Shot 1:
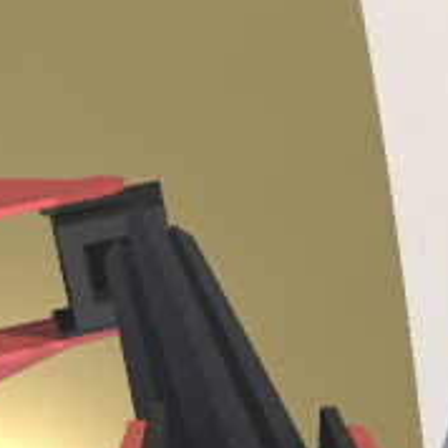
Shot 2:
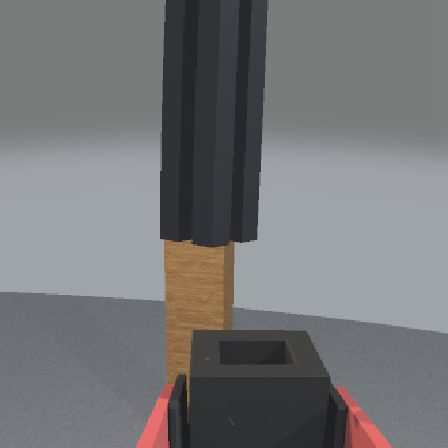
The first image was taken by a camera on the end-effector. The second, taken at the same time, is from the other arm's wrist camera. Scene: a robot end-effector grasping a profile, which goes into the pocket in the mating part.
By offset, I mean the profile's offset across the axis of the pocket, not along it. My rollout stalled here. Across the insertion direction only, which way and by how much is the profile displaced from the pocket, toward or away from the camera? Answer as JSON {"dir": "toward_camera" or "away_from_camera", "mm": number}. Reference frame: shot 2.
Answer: {"dir": "away_from_camera", "mm": 6.2}
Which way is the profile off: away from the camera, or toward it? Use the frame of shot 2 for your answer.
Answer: away
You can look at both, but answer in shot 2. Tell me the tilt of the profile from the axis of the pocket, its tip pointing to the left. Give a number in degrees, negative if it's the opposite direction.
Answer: 1
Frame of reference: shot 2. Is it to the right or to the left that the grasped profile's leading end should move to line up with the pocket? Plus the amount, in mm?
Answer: right, 10.6 mm
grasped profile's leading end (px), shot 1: x=148, y=246
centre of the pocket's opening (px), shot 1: x=120, y=268
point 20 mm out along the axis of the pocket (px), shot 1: x=126, y=290
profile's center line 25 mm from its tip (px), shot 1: x=159, y=278
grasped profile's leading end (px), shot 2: x=208, y=239
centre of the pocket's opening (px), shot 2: x=254, y=349
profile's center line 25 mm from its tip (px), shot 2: x=212, y=125
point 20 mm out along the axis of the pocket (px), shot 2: x=258, y=261
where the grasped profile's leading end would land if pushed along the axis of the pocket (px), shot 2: x=208, y=339
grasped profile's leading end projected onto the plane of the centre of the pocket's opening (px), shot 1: x=138, y=225
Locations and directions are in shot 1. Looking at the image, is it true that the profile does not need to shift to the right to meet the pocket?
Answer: Yes
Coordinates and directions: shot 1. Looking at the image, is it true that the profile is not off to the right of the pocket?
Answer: No
